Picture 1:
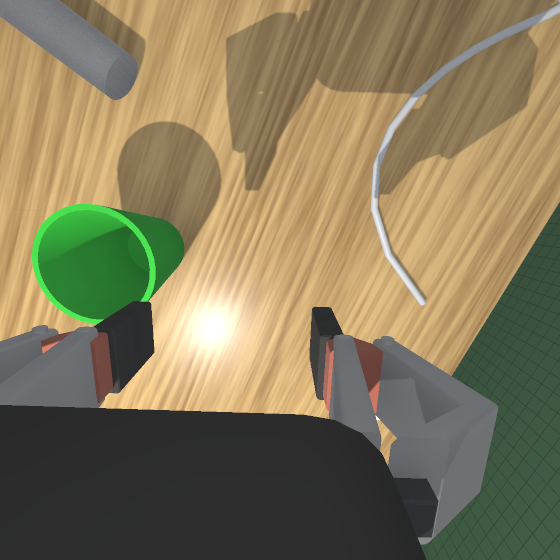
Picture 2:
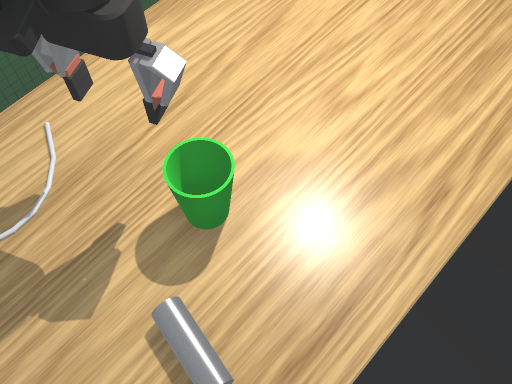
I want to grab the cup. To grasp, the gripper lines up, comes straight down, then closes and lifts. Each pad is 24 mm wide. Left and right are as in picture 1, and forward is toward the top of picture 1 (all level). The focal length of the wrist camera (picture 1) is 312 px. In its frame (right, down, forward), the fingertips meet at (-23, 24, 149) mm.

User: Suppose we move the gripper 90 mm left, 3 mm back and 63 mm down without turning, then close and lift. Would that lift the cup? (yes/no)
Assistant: yes
